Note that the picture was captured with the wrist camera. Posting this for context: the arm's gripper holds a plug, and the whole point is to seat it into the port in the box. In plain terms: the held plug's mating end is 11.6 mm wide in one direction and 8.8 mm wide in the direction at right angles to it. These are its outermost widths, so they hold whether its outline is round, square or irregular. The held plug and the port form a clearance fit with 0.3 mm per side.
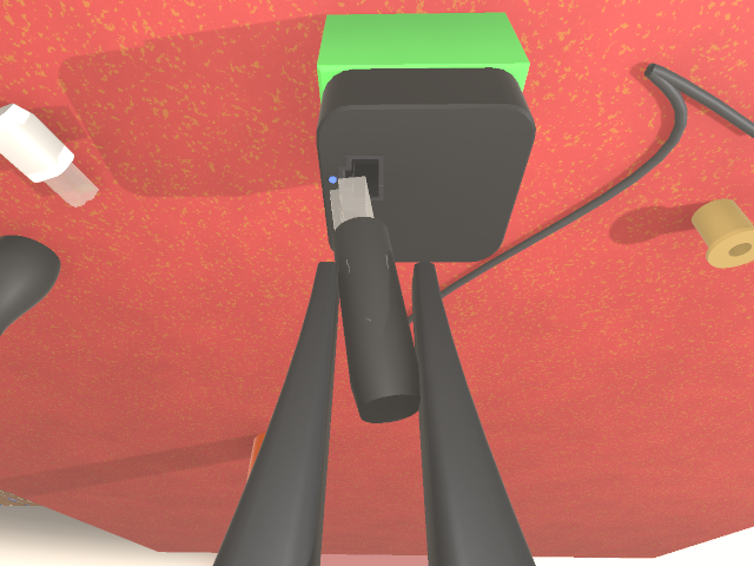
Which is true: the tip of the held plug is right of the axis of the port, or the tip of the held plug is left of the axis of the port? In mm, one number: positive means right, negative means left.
-3

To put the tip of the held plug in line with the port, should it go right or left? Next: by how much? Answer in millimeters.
right, 3 mm

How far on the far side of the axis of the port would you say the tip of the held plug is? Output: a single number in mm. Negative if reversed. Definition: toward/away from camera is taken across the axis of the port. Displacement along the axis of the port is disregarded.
0

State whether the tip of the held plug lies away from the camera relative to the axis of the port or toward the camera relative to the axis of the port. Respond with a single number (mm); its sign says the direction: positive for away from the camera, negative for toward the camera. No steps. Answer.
0

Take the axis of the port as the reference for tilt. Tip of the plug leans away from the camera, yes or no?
No

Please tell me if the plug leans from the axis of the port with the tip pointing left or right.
left

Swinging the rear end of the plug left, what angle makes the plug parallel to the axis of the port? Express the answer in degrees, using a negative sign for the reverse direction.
9

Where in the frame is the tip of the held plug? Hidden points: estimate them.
[352, 195]

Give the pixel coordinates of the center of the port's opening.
[365, 178]

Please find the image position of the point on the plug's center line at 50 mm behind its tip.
[385, 380]

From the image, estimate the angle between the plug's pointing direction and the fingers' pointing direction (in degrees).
9°

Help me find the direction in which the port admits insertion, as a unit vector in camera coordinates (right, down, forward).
[0.02, -0.77, 0.64]

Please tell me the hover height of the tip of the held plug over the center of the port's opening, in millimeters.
7 mm

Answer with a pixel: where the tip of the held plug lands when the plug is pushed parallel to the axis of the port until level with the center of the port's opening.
[353, 176]
